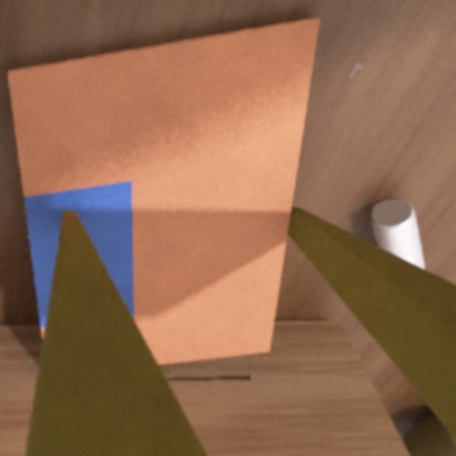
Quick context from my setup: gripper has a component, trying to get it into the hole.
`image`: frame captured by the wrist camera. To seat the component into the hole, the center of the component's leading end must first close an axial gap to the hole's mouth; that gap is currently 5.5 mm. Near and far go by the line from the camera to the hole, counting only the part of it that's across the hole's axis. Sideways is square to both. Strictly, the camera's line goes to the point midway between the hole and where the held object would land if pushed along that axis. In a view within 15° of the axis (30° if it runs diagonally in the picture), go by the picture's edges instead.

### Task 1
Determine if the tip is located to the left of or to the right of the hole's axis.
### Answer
Right
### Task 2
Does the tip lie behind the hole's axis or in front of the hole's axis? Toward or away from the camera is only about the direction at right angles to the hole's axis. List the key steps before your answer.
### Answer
Tip at [155, 364], hole at [144, 379]
Gap along the axis ≈ 5.5 mm
Pushed straight in, it lands at [150, 375]
Its miss has a component of 6.3 px away from the viewer
Scale that way ≈ 3.24 px/mm
Offset = 6.3 / 3.24 = 1.9 mm
So: Behind
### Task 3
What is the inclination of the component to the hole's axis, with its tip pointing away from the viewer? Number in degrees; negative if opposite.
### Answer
-2
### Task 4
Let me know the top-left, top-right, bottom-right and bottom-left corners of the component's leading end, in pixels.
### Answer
[52, 374], [262, 350], [263, 353], [53, 377]
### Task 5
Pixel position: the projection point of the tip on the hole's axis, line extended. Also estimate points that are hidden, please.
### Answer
[149, 368]
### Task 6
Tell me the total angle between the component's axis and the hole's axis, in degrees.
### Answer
15
